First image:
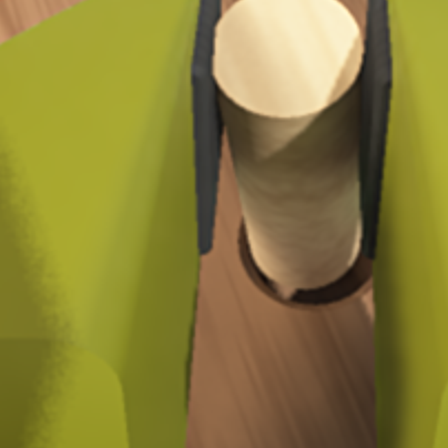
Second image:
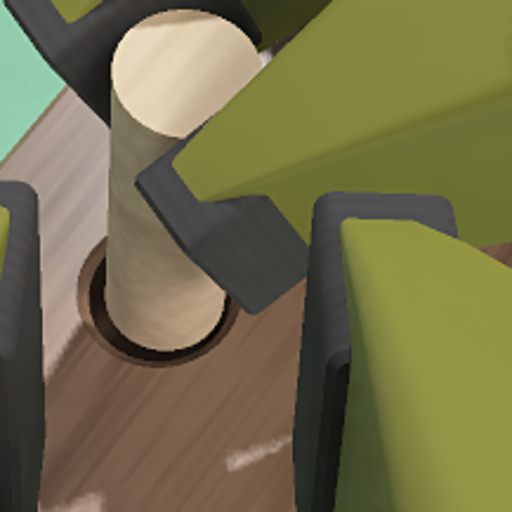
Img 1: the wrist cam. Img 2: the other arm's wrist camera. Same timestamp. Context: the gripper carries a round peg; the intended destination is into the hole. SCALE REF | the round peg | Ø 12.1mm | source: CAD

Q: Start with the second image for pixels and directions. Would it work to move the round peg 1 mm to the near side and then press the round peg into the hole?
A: No. That move goes the wrong way. Tilt the round peg's rear end 6° left, pivoting on its bottom. Move the round peg 1 mm to the far side. Then slide it straight in.
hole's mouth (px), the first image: (315, 239)
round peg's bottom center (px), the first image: (304, 236)
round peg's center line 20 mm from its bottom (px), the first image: (297, 158)
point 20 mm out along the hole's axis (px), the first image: (318, 146)
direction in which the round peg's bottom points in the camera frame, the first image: [0.01, 0.45, 0.89]
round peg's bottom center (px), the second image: (164, 296)
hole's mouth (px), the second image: (159, 291)
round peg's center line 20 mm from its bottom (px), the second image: (174, 198)
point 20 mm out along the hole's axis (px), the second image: (147, 195)
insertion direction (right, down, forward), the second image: [0.01, 0.36, 0.93]
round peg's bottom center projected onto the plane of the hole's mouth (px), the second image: (165, 299)
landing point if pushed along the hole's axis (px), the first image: (304, 239)
